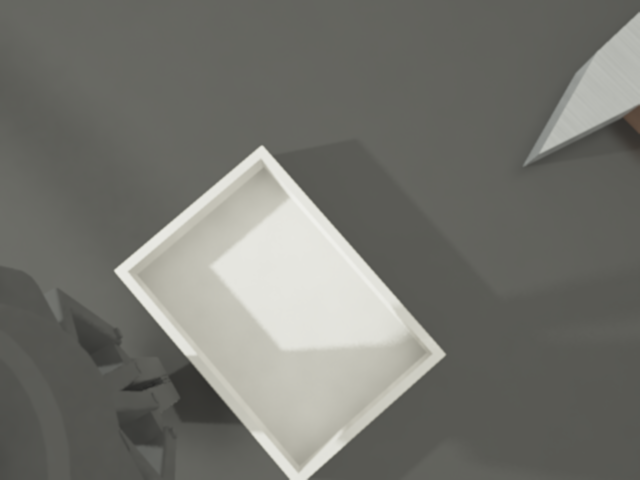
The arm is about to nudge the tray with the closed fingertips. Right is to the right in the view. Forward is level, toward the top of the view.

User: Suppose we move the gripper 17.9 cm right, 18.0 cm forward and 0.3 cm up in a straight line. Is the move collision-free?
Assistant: No
